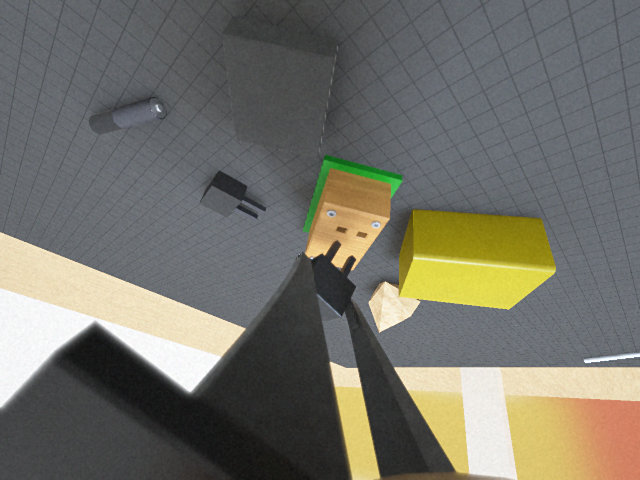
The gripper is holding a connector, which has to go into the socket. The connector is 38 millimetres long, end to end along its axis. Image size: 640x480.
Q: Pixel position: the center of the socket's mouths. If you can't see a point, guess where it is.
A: [351, 233]
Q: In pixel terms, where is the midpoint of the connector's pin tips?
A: [344, 250]
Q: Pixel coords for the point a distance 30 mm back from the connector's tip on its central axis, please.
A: [321, 290]
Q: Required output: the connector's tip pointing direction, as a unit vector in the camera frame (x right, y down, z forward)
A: [0.43, -0.62, 0.66]
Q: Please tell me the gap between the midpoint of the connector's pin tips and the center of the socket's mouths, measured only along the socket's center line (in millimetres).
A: 11.2 mm
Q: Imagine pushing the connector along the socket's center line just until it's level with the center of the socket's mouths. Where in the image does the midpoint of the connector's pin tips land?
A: [346, 234]
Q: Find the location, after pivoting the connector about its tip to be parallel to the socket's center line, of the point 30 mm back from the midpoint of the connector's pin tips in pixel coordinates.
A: [338, 302]
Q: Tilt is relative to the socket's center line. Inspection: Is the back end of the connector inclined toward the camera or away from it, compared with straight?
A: The back end is inclined 14° toward the camera.
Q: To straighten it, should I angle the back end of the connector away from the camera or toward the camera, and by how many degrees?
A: Away from the camera, 14 degrees
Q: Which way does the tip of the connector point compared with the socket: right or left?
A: Right
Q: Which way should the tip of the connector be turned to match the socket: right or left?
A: Left
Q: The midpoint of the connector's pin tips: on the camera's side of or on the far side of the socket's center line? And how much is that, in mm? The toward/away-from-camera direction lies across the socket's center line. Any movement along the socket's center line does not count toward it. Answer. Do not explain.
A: Far side, 1.4 mm
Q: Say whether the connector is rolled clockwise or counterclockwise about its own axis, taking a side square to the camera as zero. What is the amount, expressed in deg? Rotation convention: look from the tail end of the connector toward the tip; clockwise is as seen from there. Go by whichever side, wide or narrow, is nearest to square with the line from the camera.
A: Clockwise, 22°
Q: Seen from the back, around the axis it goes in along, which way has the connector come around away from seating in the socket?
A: Clockwise
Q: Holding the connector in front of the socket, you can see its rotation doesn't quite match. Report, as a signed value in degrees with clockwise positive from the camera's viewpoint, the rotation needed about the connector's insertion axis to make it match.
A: -24 degrees
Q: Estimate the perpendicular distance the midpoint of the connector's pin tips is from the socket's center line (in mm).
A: 2.9 mm
